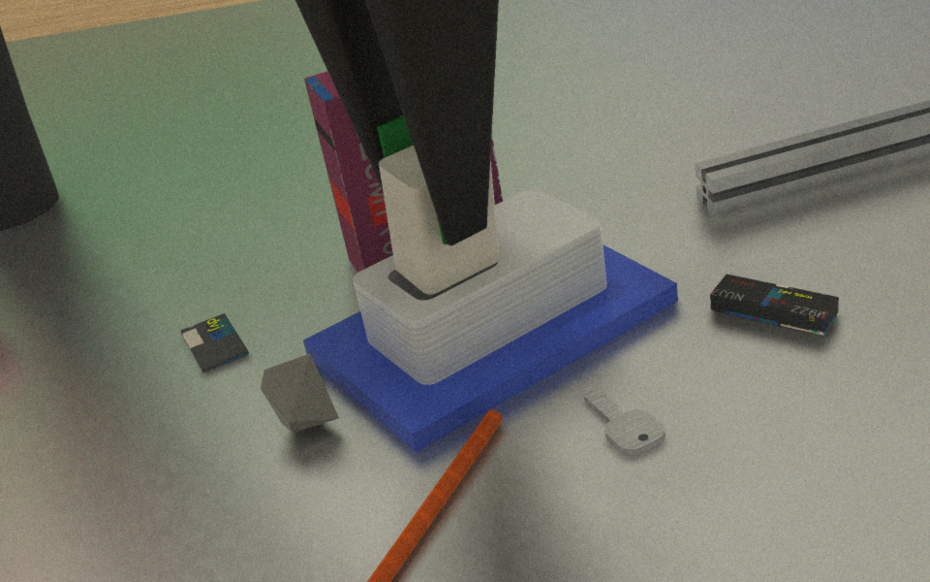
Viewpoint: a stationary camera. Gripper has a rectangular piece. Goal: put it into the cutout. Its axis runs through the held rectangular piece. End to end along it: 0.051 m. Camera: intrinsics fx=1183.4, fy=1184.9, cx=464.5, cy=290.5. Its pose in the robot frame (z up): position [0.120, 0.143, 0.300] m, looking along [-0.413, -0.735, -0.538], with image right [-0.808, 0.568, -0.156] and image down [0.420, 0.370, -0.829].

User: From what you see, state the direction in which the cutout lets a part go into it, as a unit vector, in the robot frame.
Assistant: [0.00, 0.00, -1.00]

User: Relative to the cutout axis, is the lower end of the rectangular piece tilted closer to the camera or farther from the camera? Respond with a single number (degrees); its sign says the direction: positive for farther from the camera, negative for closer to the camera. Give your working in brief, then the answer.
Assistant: If it were straight, the rectangular piece would be seen about 59° from end-on
It's seen about 54° from end-on
Its back end leans 59 - 54 = 5° closer to the camera, so its lower end points farther from the camera
Answer: 5

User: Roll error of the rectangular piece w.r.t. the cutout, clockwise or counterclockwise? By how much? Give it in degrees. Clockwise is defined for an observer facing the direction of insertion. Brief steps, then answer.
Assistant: Across its lower end, its midline runs from [409, 281] to [483, 244]
Matched to the cutout, that would run from [409, 281] to [483, 244]
So it's rolled about 0°
Answer: 0°

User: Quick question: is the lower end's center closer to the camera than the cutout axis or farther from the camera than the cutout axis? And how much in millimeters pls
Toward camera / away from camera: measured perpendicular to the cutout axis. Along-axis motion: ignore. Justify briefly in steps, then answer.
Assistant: Lower end at [447, 262], cutout at [442, 268]
Gap along the axis ≈ 1.8 mm
Pushed straight in, it lands at [447, 266]
Its miss has a component of 1.8 px farther from the camera
Scale that way ≈ 1.23 px/mm
Offset = 1.8 / 1.23 = 1.5 mm
Answer: 1.5 mm farther

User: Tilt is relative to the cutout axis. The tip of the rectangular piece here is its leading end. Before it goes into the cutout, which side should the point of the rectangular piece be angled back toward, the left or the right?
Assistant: It should be angled back toward the right.

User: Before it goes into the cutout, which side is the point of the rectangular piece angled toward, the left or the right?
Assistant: It's angled toward the left.

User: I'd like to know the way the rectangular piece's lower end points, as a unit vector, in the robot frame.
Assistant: [0.00, -0.11, -0.99]

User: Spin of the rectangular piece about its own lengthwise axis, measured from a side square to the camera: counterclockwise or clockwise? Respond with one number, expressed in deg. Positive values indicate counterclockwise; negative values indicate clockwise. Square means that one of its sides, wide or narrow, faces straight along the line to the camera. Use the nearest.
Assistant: 31
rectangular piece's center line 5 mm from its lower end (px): [446, 252]
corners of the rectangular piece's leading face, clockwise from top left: [391, 266], [464, 230], [503, 258], [428, 297]
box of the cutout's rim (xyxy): [382, 236, 503, 303]
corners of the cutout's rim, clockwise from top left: [382, 275], [461, 236], [503, 261], [422, 303]
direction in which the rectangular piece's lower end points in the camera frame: [0.09, 0.78, 0.61]
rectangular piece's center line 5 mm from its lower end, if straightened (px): [445, 252]
